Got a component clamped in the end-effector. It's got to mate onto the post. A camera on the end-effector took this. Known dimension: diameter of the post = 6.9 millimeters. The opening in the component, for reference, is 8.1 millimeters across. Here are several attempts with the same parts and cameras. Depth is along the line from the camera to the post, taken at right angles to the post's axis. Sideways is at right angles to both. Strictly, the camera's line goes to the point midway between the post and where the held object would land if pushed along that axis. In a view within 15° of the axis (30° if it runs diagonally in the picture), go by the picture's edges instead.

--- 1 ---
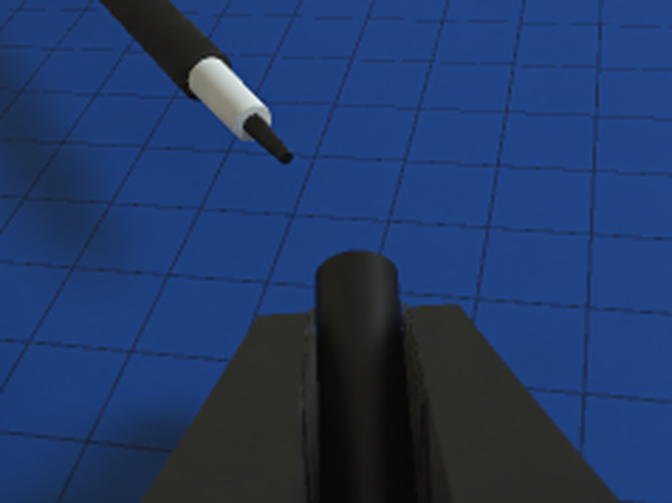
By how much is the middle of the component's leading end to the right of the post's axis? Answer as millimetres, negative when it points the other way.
-4.0
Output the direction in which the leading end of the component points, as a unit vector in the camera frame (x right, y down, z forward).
[-0.05, -0.63, 0.77]

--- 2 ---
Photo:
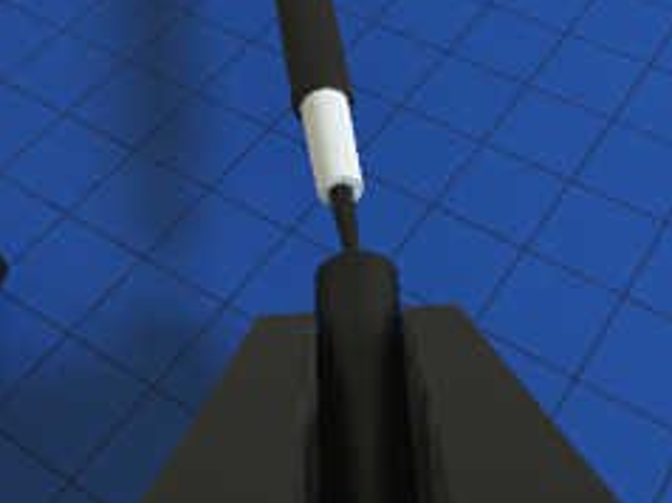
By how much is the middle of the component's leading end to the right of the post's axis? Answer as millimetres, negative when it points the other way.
-0.1
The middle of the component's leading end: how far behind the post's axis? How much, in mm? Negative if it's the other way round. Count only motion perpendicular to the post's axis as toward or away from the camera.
-0.1
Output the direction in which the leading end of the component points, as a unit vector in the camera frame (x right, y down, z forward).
[-0.05, -0.63, 0.77]
